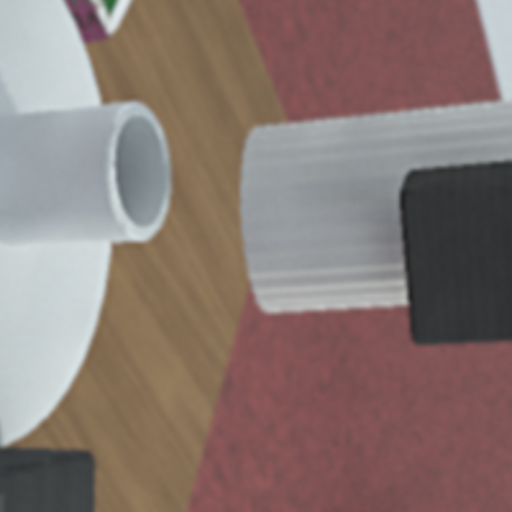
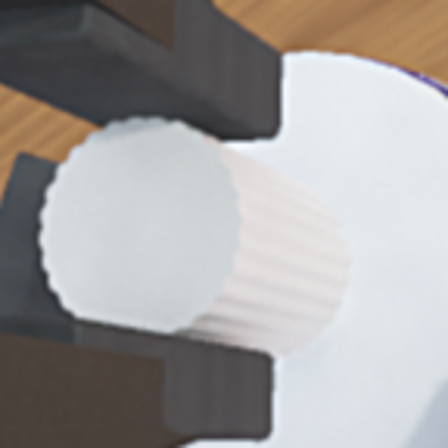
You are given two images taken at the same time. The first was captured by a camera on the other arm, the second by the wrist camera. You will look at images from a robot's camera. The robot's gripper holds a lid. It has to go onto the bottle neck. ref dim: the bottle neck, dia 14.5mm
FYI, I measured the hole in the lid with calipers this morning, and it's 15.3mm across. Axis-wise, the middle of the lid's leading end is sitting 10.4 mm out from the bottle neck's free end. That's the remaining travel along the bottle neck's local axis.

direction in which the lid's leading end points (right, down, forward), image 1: [-0.95, 0.04, 0.32]
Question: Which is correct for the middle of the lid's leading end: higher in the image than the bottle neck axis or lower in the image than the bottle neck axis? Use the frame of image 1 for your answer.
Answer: lower
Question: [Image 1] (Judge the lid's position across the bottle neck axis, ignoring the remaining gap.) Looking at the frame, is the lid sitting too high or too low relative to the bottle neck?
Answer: Too low
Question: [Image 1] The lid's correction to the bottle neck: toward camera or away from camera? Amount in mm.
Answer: Toward camera, 8 mm.
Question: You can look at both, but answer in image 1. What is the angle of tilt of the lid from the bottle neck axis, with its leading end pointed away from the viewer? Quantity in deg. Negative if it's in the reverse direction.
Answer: -10
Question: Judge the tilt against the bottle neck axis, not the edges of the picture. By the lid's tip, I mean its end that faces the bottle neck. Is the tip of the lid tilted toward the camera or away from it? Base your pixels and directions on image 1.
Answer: toward
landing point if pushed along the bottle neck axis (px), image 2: (298, 263)
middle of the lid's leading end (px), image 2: (262, 268)
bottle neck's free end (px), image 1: (141, 171)
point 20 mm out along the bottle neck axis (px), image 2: (160, 332)
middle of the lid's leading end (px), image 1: (262, 220)
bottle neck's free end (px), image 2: (238, 316)
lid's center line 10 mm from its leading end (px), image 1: (355, 213)
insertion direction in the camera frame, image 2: [0.36, -0.18, 0.91]
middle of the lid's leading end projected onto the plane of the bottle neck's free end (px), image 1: (175, 224)
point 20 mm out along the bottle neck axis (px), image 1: (322, 159)
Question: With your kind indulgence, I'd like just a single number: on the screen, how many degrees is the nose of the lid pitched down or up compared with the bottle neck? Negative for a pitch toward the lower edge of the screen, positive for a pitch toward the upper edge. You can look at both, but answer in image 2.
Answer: -10°
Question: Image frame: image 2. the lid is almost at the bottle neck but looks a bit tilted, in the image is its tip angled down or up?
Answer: its tip is angled down.
